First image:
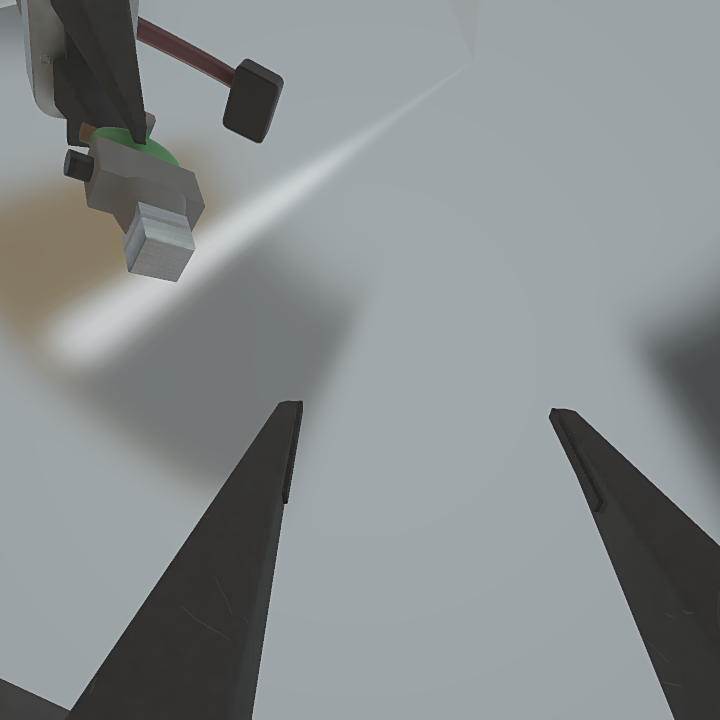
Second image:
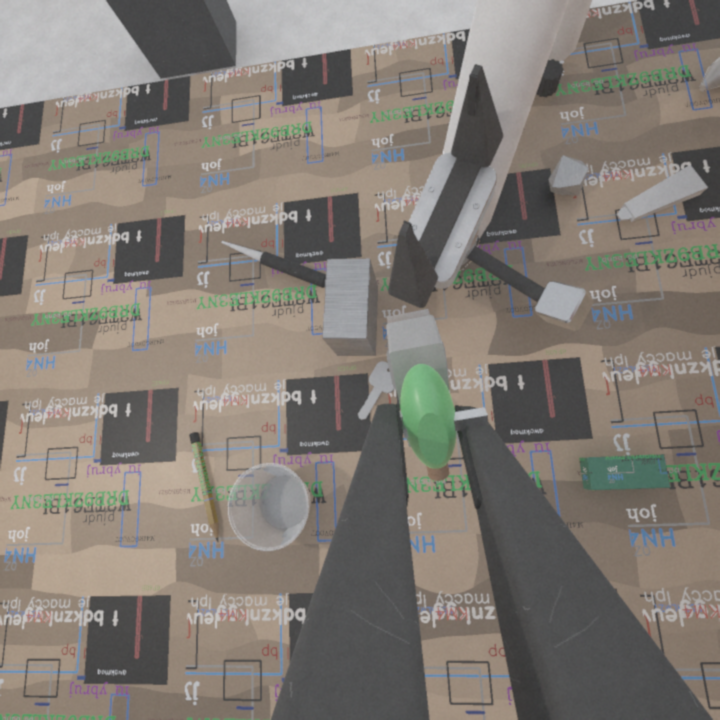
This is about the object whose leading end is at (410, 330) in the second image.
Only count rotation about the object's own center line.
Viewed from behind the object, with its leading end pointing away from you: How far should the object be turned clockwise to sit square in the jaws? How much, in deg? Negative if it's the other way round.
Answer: 13.9
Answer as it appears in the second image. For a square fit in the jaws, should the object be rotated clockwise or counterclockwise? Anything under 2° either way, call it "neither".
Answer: Clockwise
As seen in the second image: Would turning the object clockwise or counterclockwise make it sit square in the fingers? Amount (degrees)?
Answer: Clockwise, 13.9°
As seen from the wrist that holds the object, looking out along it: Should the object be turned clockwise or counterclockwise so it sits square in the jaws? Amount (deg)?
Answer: Clockwise, 13.9°
